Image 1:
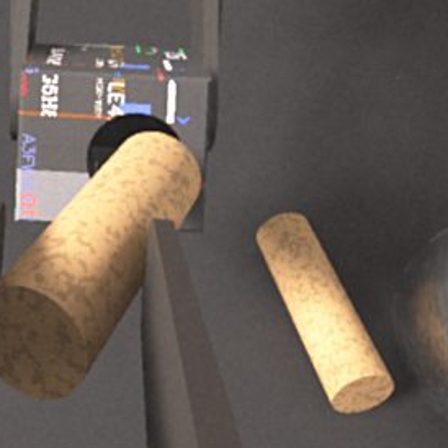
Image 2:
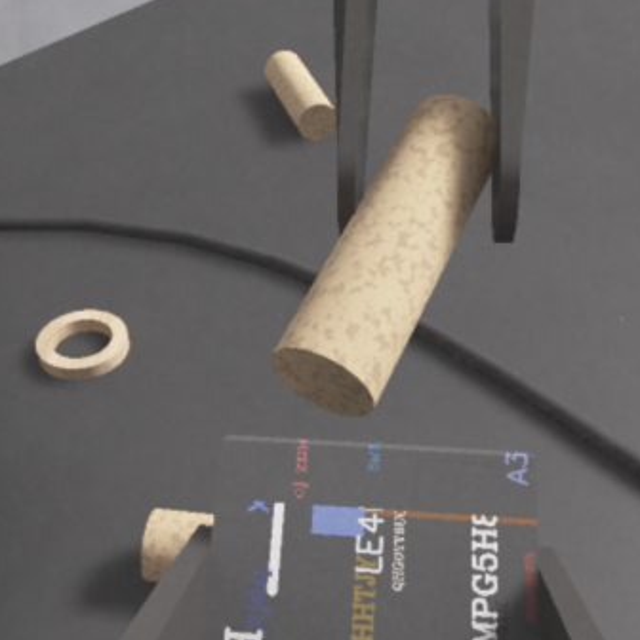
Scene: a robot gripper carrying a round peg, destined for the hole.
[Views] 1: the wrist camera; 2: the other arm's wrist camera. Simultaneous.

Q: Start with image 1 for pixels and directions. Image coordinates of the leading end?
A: (157, 173)
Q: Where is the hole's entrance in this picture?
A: (135, 160)
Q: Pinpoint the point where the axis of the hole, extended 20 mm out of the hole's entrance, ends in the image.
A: (140, 195)
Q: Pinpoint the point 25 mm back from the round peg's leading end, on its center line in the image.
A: (106, 240)
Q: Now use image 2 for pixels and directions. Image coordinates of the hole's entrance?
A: (340, 473)
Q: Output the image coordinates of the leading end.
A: (321, 383)
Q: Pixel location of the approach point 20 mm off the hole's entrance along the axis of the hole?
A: (349, 336)
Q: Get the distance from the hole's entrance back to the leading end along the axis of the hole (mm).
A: 12.2
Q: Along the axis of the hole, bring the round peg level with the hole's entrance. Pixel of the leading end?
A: (315, 469)
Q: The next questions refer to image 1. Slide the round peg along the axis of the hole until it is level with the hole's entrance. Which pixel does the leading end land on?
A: (153, 154)
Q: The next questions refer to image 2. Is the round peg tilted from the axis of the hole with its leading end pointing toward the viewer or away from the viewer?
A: Toward
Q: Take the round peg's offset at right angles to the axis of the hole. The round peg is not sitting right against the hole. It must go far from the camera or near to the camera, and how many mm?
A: Far from the camera, by 1.3 mm.
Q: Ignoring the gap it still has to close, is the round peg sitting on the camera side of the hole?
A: Yes
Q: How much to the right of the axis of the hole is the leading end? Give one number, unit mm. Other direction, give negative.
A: -3.4
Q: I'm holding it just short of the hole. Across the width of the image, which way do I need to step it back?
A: To the right.
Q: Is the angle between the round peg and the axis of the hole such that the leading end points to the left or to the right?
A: Left
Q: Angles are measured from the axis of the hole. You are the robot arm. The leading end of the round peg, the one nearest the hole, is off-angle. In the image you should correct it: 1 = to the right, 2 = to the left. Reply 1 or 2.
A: 1
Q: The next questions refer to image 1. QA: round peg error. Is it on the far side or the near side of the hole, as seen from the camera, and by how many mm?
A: Near side, 0.7 mm
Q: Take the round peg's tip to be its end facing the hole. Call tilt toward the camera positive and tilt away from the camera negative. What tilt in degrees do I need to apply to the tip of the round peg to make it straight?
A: -5°
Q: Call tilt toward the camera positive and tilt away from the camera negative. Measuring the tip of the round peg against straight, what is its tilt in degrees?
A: +5°
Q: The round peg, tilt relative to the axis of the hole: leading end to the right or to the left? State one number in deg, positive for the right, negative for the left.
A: 23
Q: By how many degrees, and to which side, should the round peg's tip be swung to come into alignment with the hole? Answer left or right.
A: 23 degrees, left
